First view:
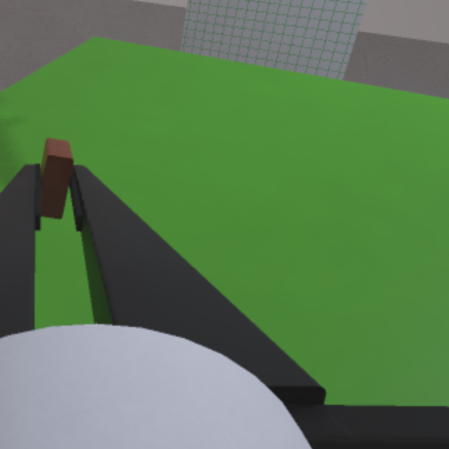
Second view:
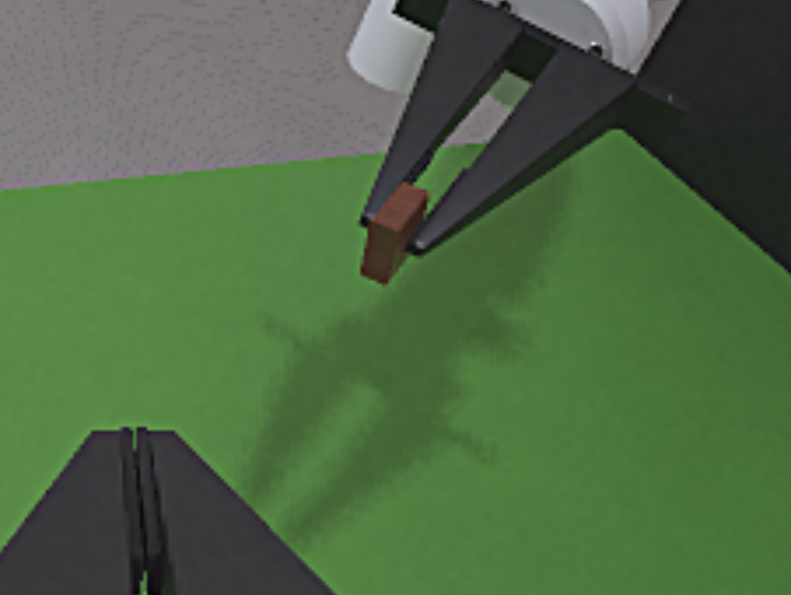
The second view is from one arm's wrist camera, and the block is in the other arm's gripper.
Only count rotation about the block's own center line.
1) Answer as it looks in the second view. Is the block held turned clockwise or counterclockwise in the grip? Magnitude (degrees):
counterclockwise, 9°

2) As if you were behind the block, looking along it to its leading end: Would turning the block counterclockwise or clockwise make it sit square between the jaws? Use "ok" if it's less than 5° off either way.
counterclockwise

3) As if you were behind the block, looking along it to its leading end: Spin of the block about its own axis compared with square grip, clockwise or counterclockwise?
clockwise
